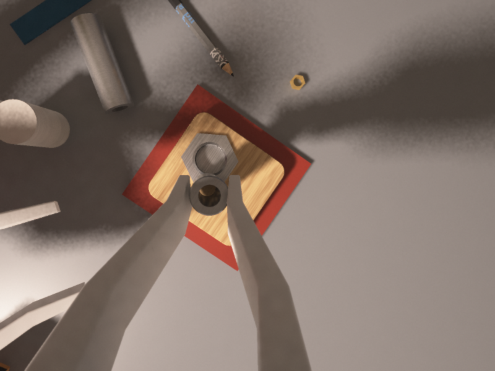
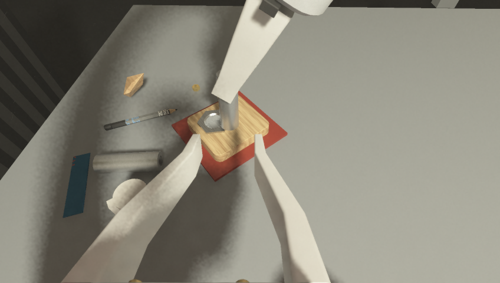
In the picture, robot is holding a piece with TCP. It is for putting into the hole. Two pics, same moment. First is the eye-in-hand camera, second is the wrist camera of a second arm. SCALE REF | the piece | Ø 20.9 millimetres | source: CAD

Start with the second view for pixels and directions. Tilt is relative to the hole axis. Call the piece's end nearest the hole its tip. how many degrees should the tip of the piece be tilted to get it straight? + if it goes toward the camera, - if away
-4°

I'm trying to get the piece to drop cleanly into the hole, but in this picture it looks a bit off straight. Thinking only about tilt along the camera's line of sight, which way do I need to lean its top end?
Toward the camera

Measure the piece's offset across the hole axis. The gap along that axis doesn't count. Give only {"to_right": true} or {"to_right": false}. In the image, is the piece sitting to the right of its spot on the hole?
{"to_right": true}

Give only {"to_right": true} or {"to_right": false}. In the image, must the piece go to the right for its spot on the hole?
{"to_right": false}

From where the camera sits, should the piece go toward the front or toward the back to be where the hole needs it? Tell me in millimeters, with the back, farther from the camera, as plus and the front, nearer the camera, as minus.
+11.0 mm
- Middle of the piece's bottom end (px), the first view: (207, 187)
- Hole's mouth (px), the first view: (209, 159)
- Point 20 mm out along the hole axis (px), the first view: (208, 158)
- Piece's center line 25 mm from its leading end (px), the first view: (207, 190)
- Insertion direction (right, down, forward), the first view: [-0.05, -0.04, 1.00]
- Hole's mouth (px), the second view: (214, 120)
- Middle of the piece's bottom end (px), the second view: (229, 124)
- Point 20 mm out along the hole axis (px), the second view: (212, 108)
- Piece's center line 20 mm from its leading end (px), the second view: (229, 110)
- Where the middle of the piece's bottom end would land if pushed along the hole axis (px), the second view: (230, 125)
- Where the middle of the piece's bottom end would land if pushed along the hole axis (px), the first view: (207, 187)
